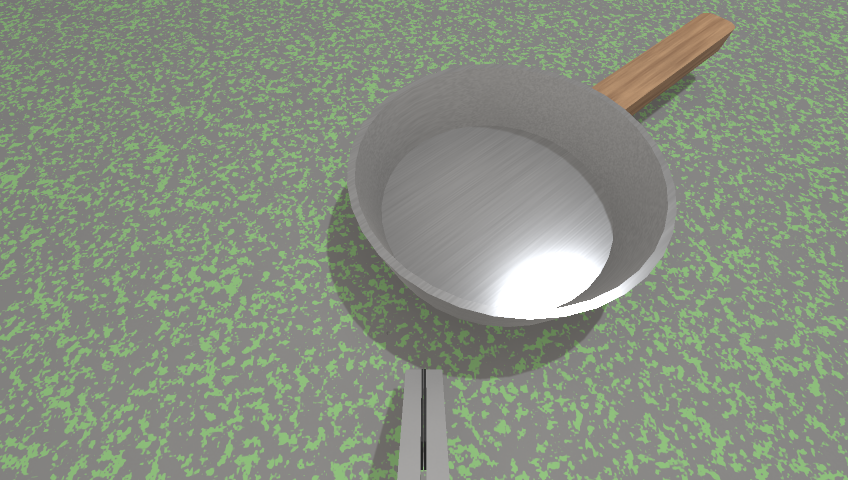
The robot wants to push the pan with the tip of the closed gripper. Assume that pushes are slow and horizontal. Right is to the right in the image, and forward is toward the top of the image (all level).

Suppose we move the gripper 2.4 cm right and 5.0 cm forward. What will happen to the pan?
It slides along with almost no turn.

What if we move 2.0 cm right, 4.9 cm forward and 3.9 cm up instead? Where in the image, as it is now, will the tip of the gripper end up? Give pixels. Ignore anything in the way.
(476, 225)

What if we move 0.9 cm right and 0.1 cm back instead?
(446, 383)

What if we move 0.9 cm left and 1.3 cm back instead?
(400, 416)
